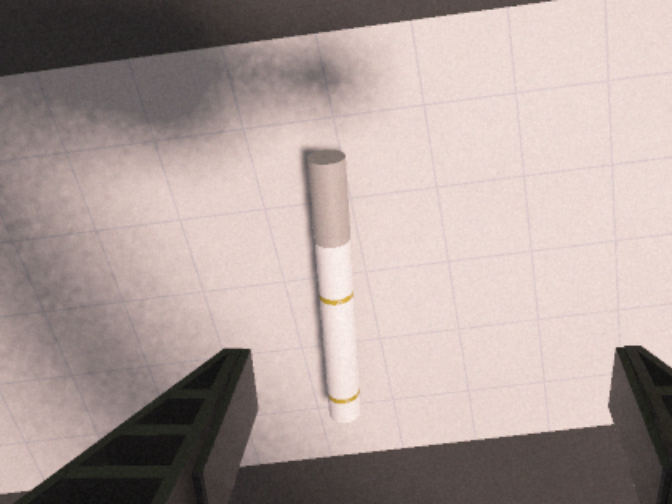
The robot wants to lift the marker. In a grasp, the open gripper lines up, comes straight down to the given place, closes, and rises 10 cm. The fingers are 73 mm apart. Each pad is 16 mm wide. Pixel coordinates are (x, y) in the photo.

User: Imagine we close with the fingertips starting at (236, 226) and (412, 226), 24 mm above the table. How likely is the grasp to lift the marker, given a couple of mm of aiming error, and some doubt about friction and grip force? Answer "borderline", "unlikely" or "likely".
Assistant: unlikely
